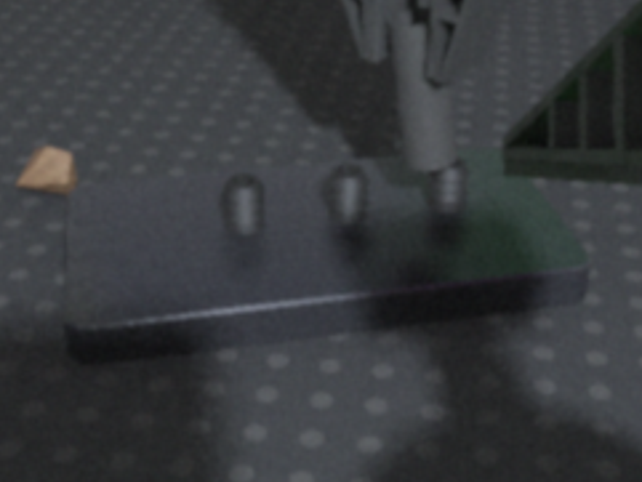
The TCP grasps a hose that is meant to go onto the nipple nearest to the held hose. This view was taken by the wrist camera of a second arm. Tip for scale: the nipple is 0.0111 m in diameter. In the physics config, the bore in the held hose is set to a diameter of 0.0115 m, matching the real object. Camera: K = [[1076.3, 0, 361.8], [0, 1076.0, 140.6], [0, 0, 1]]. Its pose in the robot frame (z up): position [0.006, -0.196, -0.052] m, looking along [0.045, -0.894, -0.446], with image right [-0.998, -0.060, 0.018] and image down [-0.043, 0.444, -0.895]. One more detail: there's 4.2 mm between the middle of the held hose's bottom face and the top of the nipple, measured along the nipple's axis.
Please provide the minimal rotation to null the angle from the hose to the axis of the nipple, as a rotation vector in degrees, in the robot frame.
[-2, -8, 0]
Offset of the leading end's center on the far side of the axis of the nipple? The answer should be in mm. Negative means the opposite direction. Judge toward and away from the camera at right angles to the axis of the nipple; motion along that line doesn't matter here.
-7.6
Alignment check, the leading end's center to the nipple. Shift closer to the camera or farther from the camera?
farther
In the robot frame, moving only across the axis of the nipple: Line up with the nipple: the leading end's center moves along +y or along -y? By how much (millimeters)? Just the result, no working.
-y, 7.4 mm
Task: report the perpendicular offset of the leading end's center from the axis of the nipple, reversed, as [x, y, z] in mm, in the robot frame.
[-5.3, -7.4, 0.0]
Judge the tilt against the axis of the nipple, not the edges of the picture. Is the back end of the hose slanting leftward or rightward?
It slants leftward.
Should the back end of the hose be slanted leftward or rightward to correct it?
It should be slanted rightward.
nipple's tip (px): [449, 161]
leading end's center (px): [430, 159]
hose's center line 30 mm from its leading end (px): [419, 52]
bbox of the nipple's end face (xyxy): [433, 154, 465, 169]
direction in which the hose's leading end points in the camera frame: [0.12, 0.90, 0.41]
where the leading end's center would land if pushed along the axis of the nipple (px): [429, 173]
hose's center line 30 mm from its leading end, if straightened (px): [435, 53]
